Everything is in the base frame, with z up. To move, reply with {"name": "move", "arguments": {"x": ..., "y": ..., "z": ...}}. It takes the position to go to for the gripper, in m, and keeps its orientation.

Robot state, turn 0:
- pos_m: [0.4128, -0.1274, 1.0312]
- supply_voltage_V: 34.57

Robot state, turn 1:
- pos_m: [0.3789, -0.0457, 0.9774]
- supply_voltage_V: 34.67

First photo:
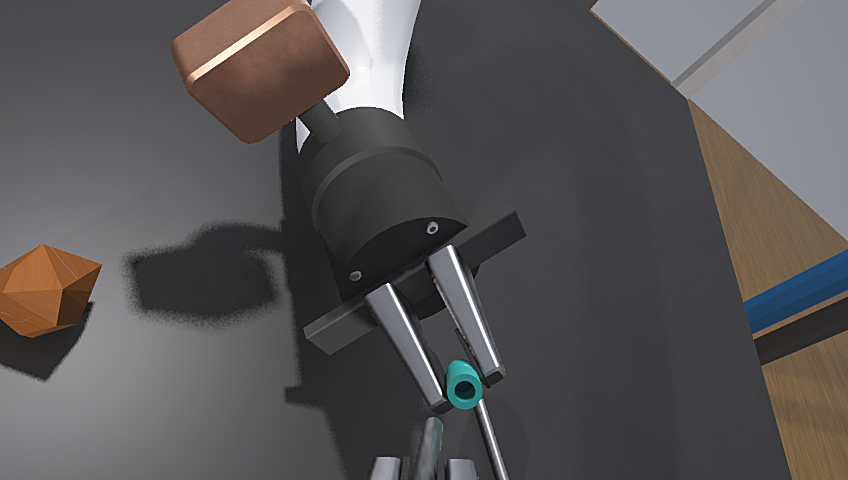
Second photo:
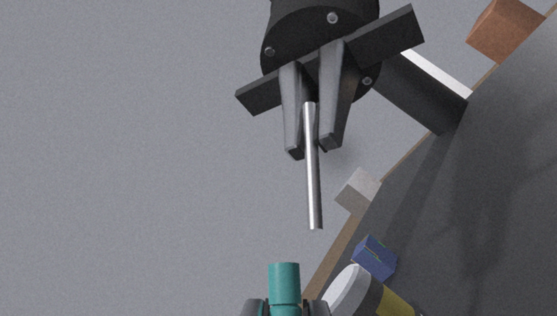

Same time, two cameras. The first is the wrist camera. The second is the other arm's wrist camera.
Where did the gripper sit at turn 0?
[0.4128, -0.1274, 1.0312]

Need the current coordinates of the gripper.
[0.3789, -0.0457, 0.9774]
